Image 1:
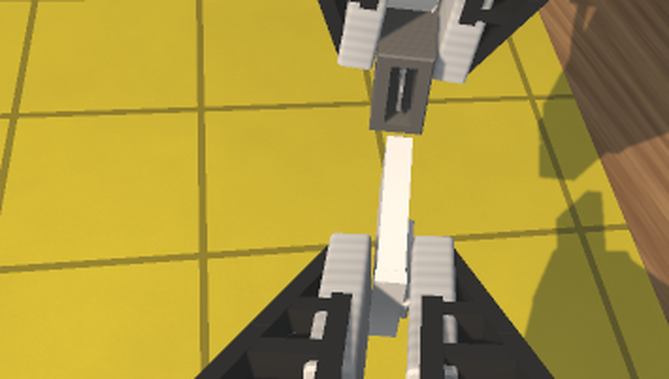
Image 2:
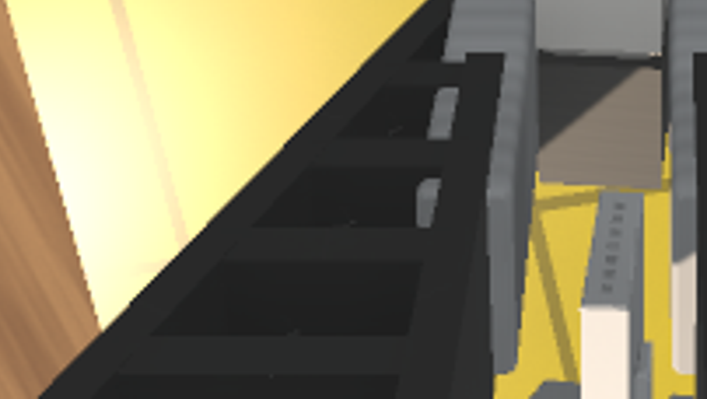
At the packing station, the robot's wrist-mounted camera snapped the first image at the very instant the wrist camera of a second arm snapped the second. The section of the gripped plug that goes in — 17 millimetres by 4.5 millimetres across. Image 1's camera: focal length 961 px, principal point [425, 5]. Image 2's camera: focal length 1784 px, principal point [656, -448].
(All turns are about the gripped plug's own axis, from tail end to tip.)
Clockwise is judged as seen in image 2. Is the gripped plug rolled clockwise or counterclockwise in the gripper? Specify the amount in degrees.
5 deg counterclockwise
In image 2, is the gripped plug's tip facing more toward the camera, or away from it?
toward
